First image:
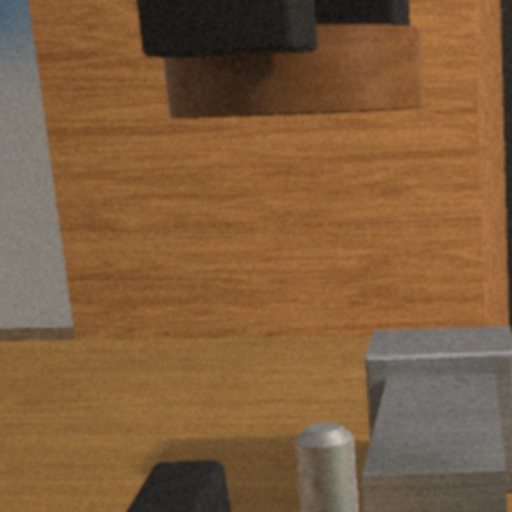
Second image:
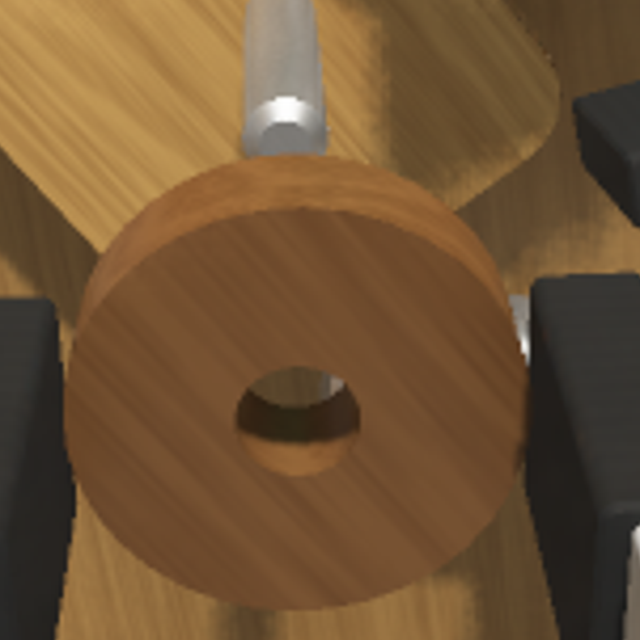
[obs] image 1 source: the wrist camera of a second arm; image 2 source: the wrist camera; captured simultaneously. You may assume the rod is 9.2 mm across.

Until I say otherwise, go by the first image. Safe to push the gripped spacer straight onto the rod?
Yes. It's lined up and straight, so slide it straight on.
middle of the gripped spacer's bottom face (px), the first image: (298, 112)
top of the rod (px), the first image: (323, 427)
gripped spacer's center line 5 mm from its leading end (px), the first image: (296, 77)
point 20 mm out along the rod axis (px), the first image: (313, 302)
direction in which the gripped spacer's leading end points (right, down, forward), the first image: [0.04, 0.96, 0.28]
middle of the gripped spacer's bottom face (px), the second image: (295, 355)
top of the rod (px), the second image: (285, 144)
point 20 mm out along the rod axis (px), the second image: (288, 220)
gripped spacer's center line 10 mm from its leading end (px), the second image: (297, 416)
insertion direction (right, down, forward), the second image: [0.02, -0.42, 0.91]
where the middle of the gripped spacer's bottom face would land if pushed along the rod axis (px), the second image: (286, 145)
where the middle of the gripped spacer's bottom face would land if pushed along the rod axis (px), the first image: (322, 427)
